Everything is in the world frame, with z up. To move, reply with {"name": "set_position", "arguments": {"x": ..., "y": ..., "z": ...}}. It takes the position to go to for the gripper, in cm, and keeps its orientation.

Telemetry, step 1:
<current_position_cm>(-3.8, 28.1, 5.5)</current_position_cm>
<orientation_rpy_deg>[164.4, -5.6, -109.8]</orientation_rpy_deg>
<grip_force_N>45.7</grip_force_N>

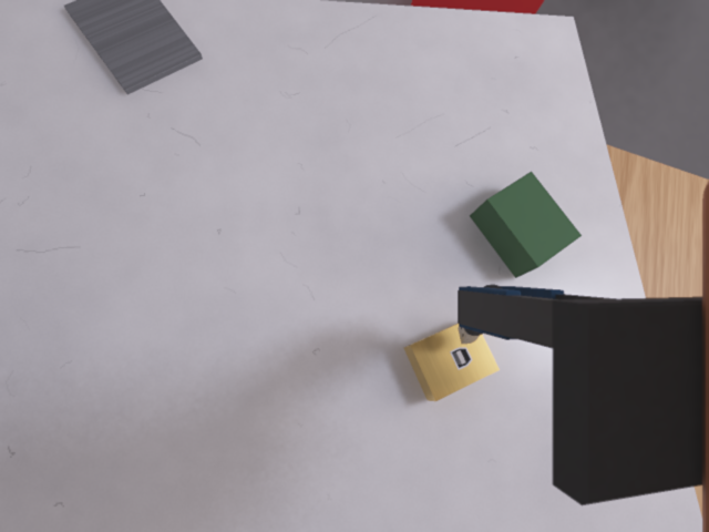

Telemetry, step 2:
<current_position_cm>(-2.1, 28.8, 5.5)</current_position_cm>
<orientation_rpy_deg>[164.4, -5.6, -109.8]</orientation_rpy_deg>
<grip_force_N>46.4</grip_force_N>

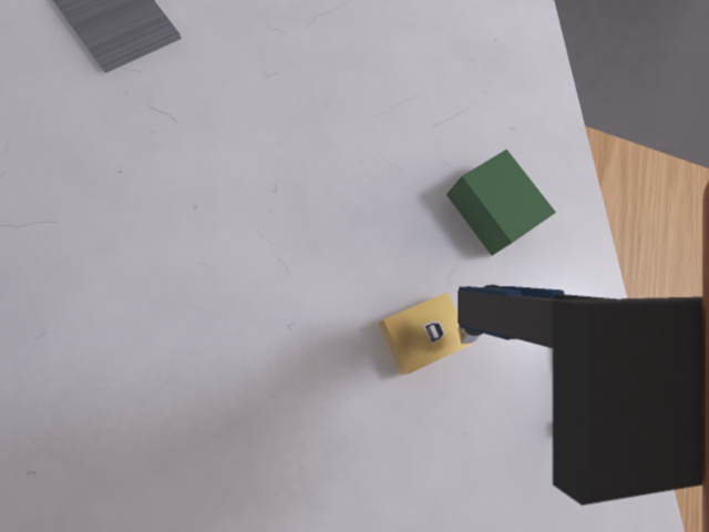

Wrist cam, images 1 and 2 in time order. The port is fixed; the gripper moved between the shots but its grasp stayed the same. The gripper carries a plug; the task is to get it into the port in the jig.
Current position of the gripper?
(-2.1, 28.8, 5.5)
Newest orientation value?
[164.4, -5.6, -109.8]
